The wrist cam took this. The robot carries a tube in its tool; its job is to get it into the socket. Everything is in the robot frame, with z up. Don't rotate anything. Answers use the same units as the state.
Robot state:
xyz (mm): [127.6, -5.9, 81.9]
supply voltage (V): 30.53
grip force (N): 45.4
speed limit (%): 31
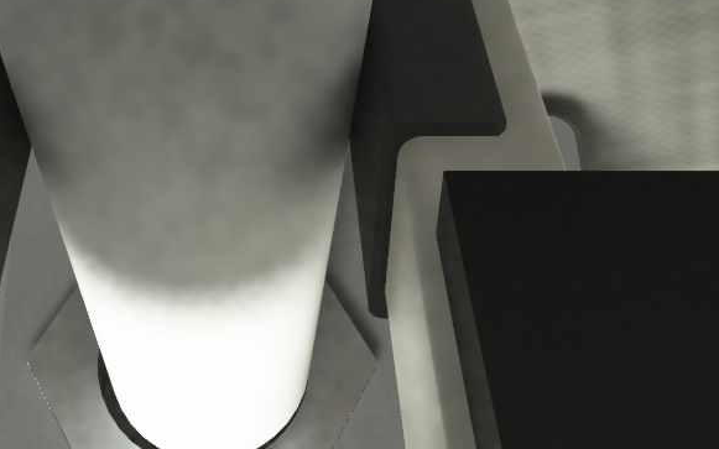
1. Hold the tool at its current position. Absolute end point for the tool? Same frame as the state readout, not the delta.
[127.6, -5.9, 81.9]
